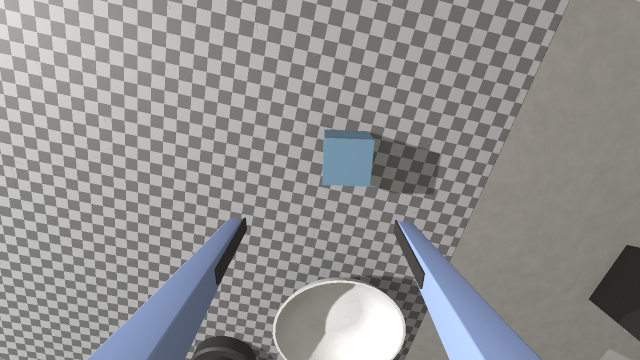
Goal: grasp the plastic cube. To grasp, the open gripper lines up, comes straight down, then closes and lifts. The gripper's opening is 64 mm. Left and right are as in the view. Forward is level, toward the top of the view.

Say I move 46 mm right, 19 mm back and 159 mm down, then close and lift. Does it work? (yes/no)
no
